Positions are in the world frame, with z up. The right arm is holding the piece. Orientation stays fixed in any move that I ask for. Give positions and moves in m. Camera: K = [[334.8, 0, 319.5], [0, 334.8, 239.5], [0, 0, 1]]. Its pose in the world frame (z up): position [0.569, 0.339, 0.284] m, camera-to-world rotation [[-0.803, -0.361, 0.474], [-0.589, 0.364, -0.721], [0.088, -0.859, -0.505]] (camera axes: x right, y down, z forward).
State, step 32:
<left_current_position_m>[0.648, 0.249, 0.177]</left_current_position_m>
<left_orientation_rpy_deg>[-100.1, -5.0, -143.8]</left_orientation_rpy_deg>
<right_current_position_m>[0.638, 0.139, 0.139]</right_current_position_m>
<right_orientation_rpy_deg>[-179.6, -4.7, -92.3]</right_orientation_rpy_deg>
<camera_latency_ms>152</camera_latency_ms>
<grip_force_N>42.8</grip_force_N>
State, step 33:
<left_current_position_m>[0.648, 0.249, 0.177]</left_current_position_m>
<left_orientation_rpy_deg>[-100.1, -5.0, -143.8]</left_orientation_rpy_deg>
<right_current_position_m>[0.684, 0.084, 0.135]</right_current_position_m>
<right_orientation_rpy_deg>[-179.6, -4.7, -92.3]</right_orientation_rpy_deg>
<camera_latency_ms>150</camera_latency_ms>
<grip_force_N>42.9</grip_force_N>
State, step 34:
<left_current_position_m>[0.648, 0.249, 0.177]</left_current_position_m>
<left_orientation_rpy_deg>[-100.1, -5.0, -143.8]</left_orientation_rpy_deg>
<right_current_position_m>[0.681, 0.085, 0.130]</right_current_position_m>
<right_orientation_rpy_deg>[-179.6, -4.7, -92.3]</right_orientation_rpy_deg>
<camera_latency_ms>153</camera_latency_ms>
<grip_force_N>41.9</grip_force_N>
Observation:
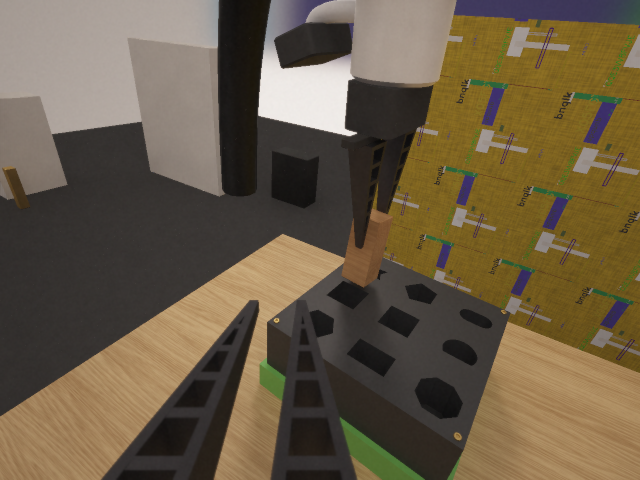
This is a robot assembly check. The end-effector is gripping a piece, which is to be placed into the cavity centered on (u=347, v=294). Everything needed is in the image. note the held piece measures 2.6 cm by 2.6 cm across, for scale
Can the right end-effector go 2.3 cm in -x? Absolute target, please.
[0.658, 0.085, 0.130]
